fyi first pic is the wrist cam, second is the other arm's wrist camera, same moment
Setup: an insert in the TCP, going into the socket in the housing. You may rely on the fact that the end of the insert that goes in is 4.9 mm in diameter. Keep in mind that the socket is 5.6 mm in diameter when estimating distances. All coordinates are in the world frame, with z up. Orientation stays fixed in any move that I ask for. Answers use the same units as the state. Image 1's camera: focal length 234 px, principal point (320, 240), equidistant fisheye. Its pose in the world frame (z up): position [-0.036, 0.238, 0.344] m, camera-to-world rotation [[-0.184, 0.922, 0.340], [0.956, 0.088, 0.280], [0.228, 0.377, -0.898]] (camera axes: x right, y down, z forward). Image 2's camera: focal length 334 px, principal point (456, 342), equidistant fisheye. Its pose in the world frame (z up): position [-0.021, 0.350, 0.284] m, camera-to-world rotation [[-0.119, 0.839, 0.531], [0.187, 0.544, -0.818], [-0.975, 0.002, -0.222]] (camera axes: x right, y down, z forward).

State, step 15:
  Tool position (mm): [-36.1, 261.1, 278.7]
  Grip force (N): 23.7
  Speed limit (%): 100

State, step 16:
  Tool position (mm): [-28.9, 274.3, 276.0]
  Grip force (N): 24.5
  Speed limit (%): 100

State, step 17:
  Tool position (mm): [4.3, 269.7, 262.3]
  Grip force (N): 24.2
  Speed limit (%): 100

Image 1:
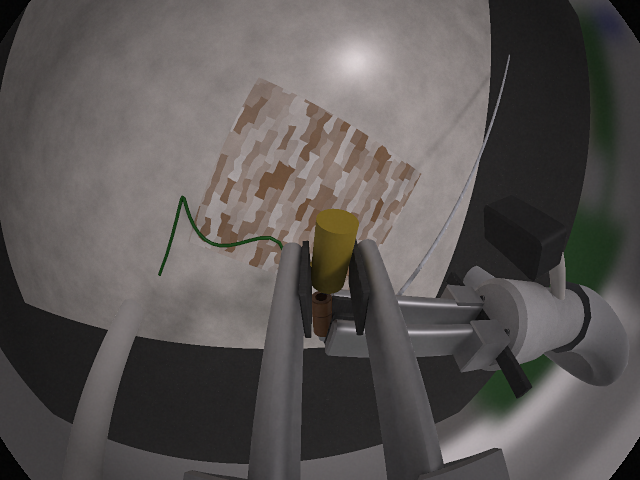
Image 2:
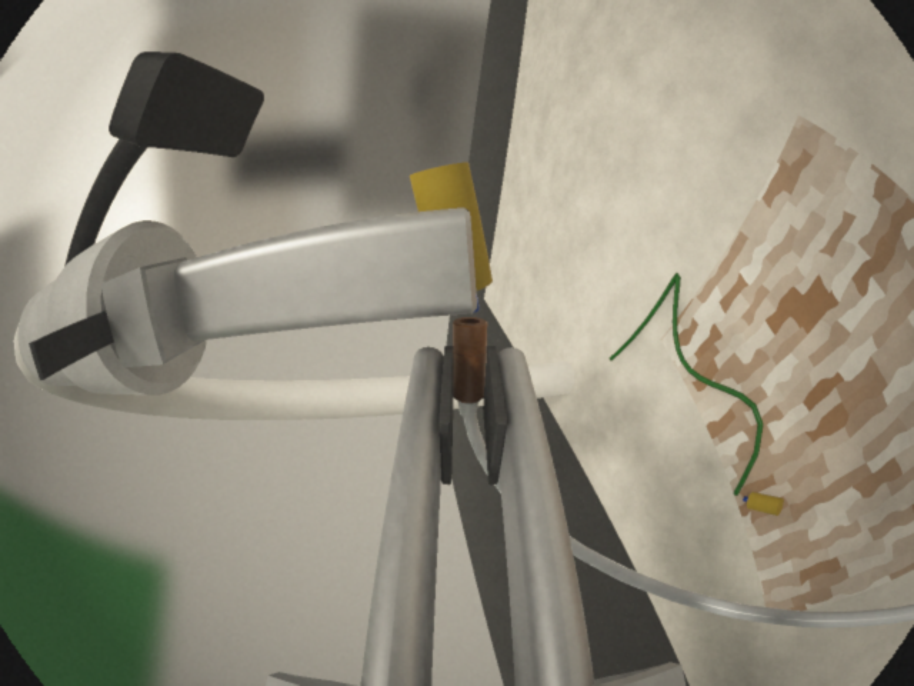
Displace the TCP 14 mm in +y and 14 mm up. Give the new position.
[4.3, 283.7, 276.3]
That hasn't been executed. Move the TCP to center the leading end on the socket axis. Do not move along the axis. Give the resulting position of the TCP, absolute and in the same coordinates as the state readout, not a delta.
[4.8, 267.7, 261.9]
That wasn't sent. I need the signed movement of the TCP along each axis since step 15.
[40.4, 8.6, -16.4]
